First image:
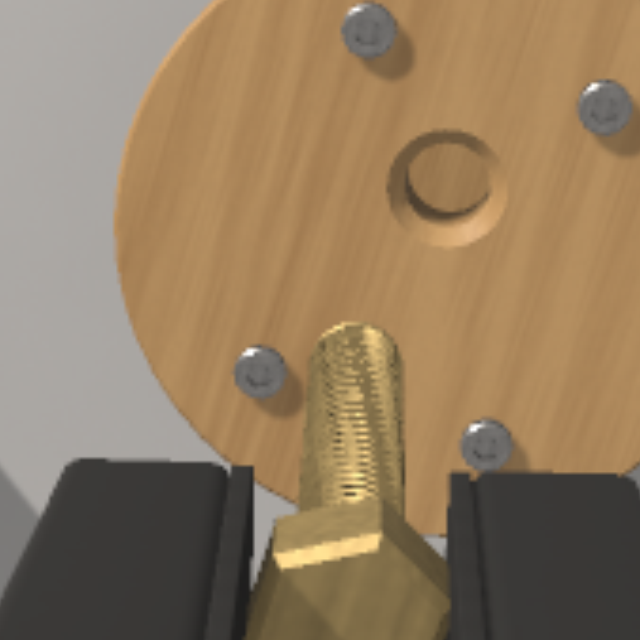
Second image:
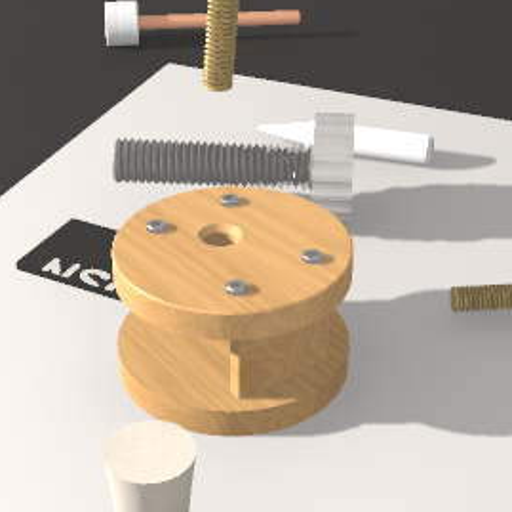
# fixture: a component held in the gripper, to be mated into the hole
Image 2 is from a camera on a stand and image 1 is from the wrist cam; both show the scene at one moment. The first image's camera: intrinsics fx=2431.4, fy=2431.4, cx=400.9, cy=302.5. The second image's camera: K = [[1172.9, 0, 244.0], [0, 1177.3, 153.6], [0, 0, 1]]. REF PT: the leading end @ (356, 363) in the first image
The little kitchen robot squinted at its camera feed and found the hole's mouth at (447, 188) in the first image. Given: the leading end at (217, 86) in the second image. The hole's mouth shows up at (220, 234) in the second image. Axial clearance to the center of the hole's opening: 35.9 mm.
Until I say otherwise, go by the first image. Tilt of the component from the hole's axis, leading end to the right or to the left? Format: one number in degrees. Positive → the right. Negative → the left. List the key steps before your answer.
Leading end at (356, 363)
30 mm back along its center line: (350, 563)
If it were straight, that would be at (308, 537)
The difference has a component of 40.9 px to the right
At about 19.22 px/mm, that's 40.9 / 19.22 = 2.1 mm
Its back end leans asin(2.1 / 30) = 4° that way, so its leading end points to the left
Answer: -4

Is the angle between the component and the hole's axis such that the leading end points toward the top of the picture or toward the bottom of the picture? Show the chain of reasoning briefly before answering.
Leading end at (356, 363)
30 mm back along its center line: (350, 563)
If it were straight, that would be at (308, 537)
The difference has a component of 26.1 px toward the bottom of the picture
At about 17.99 px/mm, that's 26.1 / 17.99 = 1.5 mm
Its back end leans asin(1.5 / 30) = 3° that way, so its leading end points toward the top of the picture
Answer: Up

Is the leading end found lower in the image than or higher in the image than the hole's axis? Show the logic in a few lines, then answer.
Leading end at (356, 363), hole at (447, 188)
Gap along the axis ≈ 35.9 mm
Pushed straight in, it lands at (393, 224)
Its miss has a component of 36.5 px toward the bottom of the picture
Scale that way ≈ 12.53 px/mm
Offset = 36.5 / 12.53 = 2.9 mm
Answer: Lower

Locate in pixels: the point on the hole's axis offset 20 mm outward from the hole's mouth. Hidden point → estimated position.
(434, 255)

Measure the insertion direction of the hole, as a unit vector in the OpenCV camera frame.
[0.06, -0.28, 0.96]

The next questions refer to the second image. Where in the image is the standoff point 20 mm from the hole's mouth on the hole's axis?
(219, 148)

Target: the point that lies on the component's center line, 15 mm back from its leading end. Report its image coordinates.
(222, 11)

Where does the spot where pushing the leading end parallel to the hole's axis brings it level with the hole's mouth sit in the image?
(219, 247)

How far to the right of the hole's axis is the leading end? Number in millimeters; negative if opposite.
-0.2

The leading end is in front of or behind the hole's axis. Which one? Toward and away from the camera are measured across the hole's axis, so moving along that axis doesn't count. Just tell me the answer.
In front

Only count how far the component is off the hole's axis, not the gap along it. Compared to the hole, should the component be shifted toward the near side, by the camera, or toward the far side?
Toward the far side, 5.1 mm.
